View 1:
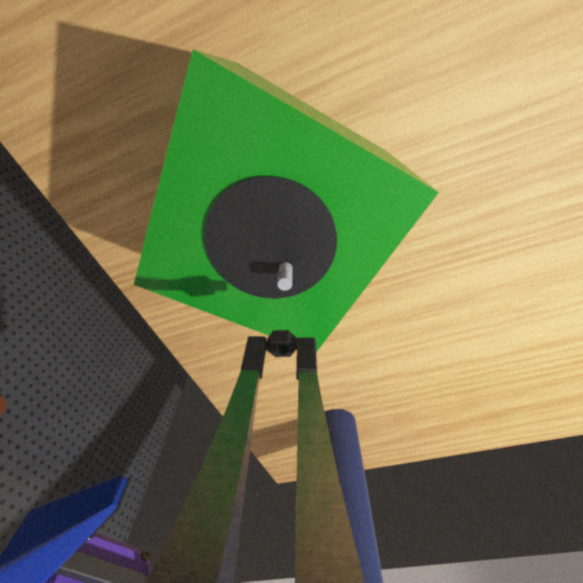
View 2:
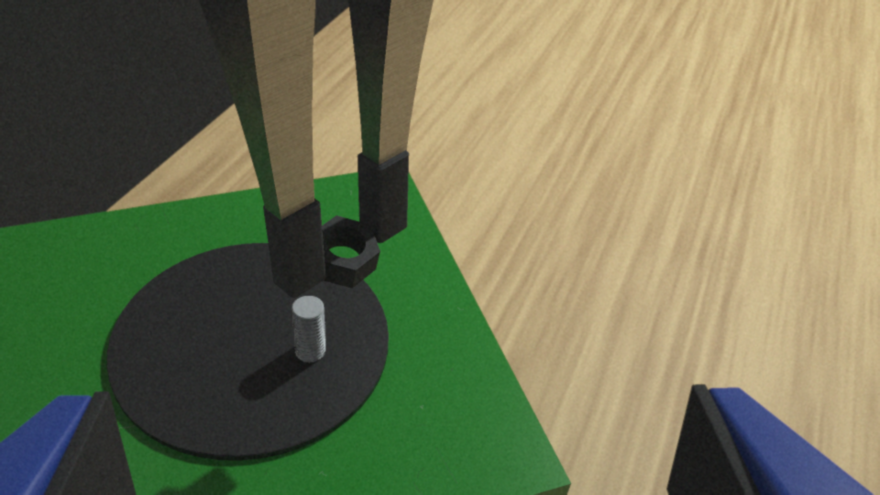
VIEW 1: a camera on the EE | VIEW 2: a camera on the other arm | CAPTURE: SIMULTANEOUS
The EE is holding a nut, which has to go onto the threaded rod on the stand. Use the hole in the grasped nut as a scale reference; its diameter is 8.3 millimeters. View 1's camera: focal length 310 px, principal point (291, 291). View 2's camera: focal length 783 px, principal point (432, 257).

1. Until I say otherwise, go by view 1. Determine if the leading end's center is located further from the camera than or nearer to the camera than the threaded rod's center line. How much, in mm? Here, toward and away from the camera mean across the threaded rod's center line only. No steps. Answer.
further, 13.9 mm

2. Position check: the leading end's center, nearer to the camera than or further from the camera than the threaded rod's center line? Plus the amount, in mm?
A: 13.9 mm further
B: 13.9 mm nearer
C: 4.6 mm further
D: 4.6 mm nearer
A

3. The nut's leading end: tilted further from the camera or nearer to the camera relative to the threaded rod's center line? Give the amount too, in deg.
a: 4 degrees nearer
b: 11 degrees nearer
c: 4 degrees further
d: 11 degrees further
b

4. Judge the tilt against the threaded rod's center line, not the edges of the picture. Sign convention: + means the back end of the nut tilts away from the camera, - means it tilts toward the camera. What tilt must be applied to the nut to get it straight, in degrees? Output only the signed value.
-11
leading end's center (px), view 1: (281, 337)
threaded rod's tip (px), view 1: (284, 284)
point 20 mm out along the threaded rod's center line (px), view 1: (283, 307)
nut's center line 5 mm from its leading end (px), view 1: (281, 346)
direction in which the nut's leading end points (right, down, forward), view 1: [0.02, -0.71, 0.71]
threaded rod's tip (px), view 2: (307, 306)
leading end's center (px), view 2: (342, 261)
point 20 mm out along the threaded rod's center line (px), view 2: (304, 247)
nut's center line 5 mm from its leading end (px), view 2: (345, 247)
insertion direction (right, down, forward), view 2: [-0.07, 0.72, 0.69]
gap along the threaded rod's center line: 26.0 mm
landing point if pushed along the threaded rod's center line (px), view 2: (343, 339)
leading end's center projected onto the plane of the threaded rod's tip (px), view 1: (283, 305)

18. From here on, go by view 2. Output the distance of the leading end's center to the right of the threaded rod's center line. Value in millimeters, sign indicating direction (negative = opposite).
8.2

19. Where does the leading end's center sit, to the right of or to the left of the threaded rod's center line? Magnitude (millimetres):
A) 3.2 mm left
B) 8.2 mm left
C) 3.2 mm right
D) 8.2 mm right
D

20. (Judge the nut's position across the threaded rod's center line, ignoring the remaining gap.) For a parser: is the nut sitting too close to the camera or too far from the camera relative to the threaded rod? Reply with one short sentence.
It is too close to the camera.

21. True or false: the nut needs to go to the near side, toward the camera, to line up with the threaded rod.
False
